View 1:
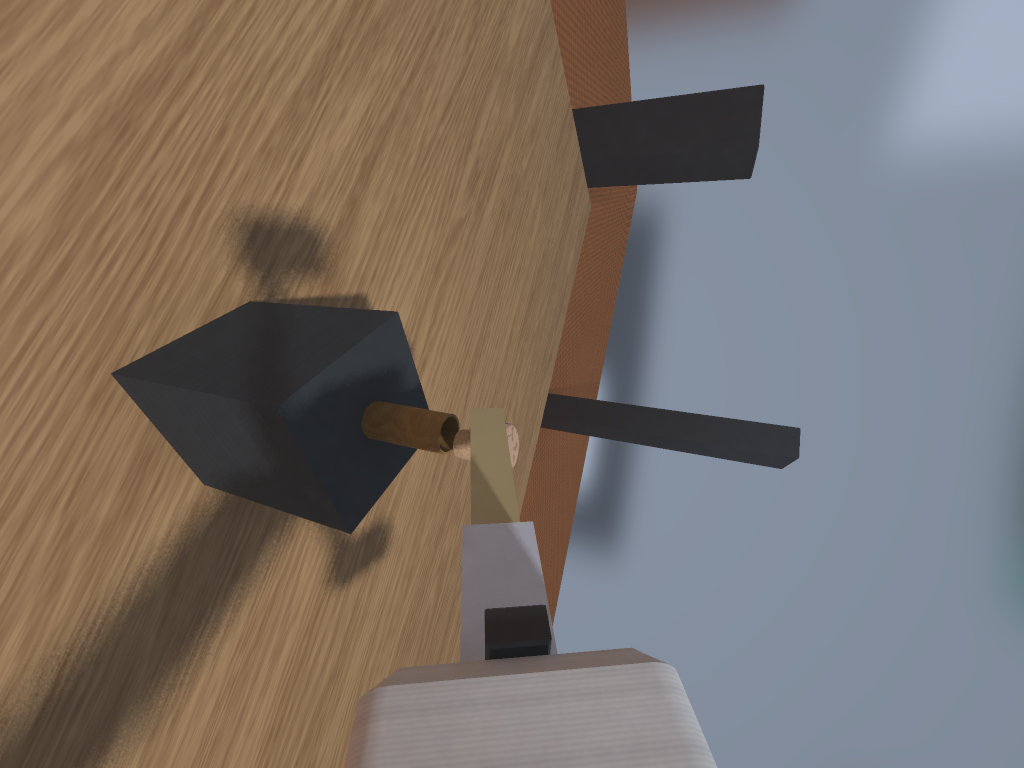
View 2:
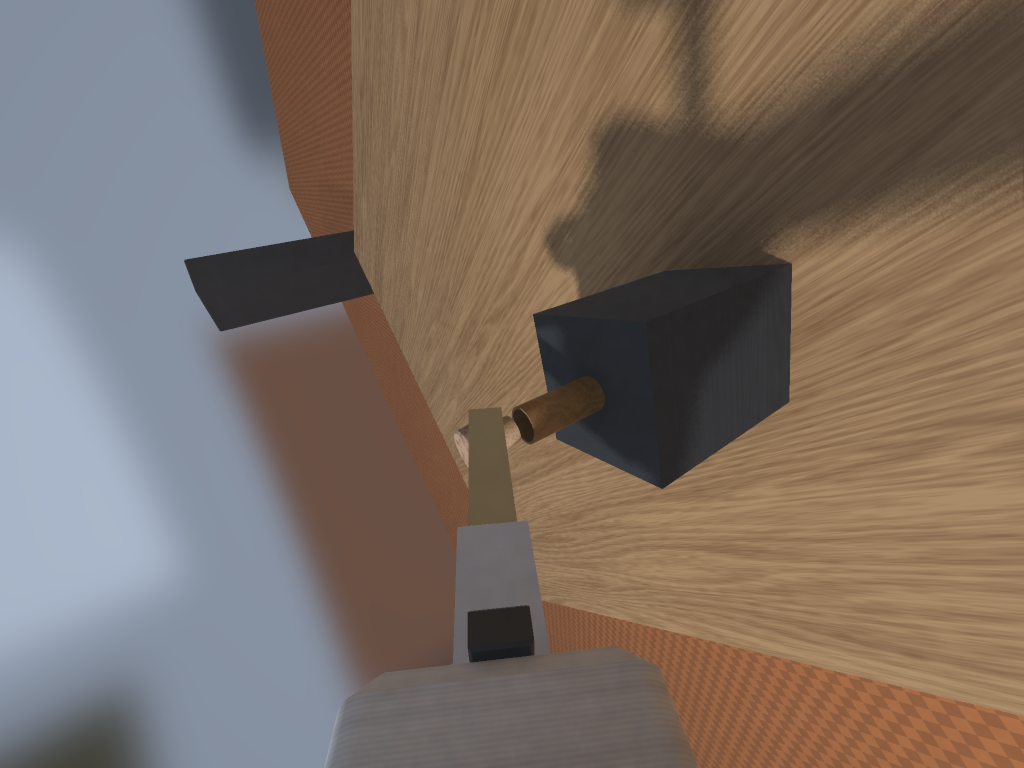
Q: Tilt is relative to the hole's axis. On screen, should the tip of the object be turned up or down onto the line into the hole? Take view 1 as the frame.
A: up

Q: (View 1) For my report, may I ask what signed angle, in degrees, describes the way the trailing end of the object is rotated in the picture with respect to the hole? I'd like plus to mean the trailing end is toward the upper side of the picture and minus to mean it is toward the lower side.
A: +5°

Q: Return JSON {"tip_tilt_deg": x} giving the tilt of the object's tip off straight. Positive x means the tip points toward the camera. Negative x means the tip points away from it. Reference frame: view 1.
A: {"tip_tilt_deg": -3}

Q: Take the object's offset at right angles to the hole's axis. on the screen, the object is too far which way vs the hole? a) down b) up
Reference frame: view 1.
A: a

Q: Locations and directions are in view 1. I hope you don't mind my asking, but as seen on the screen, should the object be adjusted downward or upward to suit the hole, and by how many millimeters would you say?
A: Upward, 3.3 mm
